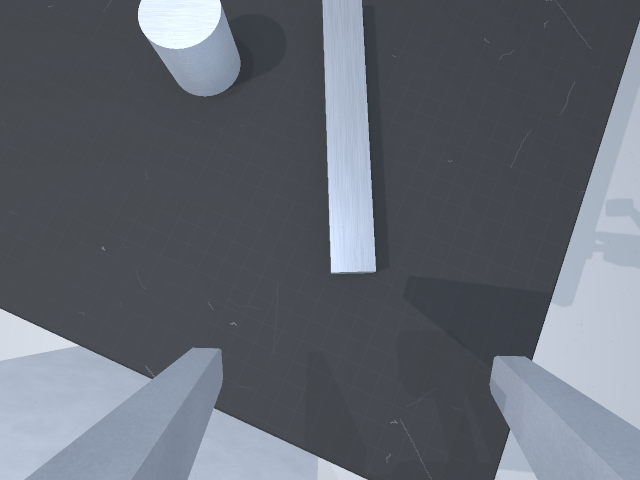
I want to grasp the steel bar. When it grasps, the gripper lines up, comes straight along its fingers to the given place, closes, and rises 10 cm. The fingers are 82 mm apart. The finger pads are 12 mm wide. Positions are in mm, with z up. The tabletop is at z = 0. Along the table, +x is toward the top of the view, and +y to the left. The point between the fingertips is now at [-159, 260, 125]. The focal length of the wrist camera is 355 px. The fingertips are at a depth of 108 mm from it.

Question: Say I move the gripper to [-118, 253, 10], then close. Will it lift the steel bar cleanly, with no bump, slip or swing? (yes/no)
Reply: no
